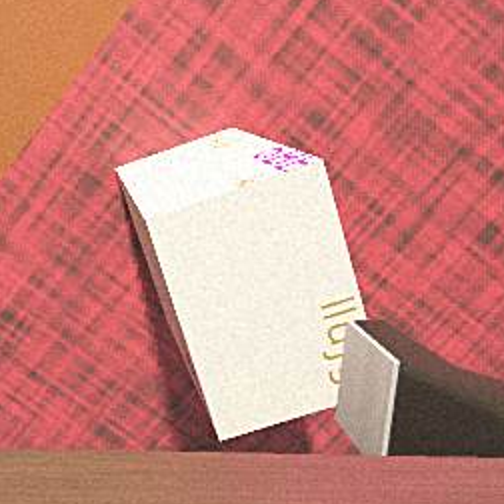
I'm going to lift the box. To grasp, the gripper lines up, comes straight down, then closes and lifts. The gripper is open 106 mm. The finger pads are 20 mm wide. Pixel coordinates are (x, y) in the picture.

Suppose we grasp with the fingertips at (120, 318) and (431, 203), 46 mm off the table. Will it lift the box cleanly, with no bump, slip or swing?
Yes.
